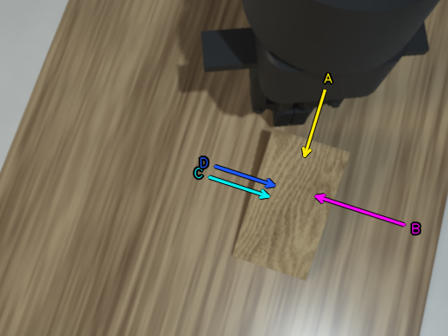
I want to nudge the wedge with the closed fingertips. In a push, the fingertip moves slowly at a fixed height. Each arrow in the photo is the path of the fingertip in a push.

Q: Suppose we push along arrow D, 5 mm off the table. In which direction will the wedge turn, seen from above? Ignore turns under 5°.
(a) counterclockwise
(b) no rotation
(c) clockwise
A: b

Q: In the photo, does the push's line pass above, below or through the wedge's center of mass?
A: Through it

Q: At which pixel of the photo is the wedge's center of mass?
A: (293, 190)

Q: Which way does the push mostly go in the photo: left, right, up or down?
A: right
